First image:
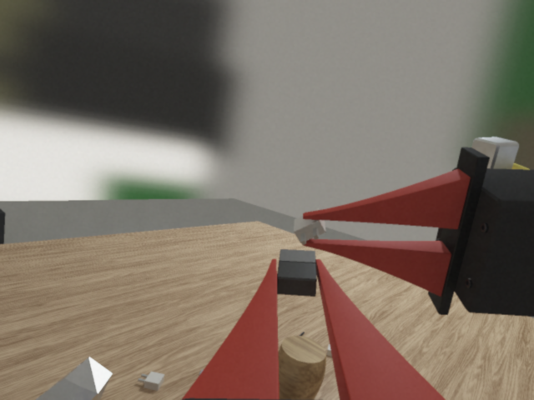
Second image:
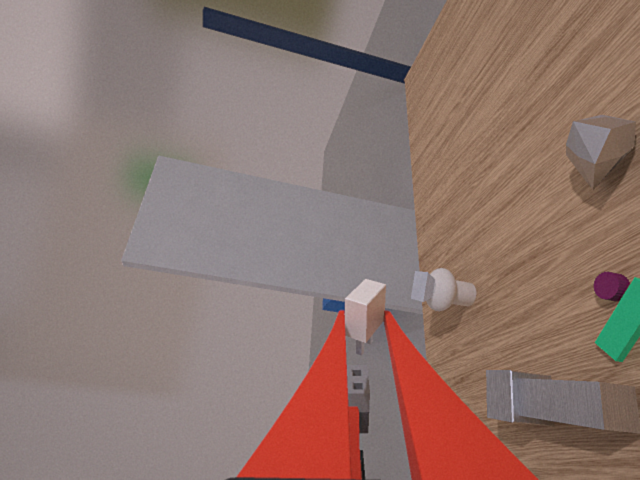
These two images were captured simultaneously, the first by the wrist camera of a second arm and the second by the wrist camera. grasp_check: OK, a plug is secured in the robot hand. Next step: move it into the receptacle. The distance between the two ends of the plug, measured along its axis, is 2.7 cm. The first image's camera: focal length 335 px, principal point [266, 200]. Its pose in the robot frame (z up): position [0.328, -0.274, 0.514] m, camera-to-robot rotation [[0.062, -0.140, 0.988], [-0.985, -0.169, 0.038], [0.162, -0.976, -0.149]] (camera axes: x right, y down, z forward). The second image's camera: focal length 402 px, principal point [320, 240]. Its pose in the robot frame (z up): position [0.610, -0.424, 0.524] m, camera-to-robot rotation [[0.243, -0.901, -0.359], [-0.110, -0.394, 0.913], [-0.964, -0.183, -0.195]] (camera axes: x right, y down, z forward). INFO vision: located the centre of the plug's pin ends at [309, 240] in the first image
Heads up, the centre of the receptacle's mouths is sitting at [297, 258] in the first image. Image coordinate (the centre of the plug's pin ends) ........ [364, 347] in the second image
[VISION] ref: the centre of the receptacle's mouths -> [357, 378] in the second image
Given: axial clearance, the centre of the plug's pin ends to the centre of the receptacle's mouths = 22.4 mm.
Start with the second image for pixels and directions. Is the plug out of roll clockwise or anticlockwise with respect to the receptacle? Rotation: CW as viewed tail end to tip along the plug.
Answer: clockwise
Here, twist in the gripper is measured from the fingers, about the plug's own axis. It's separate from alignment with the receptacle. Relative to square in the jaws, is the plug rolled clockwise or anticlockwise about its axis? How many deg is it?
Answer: 30° clockwise
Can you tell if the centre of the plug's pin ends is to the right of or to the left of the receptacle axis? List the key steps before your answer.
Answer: Tip at [364, 347], receptacle at [357, 378]
Gap along the axis ≈ 22.4 mm
Pushed straight in, it lands at [363, 389]
Its miss has a component of 6.0 px to the right
Scale that way ≈ 2.31 px/mm
Offset = 6.0 / 2.31 = 2.6 mm
=> right
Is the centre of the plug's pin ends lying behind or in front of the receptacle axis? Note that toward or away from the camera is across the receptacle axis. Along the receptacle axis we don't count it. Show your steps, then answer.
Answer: The second image: tip at [364, 347], receptacle at [357, 378]
The first image: tip at [309, 240], receptacle at [297, 258]
Let g be the gap along the axis, d the offset away from the second image's camera, and s the offset to the right in the second image
s ≈ 2.6 mm
In the second image it looks 12.2 mm out along the axis: 0.74 g + 0.67 d - 0.01 s = 12.2
In the first image it looks 6.6 mm across the axis (right is positive): -1.0 d + 0.07 s = 6.6
Solving: g = 22.3 mm, d = -6.4 mm
=> in front
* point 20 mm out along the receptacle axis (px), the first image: [298, 238]
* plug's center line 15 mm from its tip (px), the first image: [309, 227]
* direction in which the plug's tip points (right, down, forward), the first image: [-0.11, 0.40, -0.91]
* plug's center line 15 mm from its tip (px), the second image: [365, 316]
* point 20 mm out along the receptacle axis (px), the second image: [358, 341]
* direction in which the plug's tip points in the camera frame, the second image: [0.02, 0.91, 0.40]
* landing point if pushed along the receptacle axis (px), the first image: [310, 262]
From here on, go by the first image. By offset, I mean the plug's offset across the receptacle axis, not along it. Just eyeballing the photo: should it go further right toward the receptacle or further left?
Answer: It should go further left.
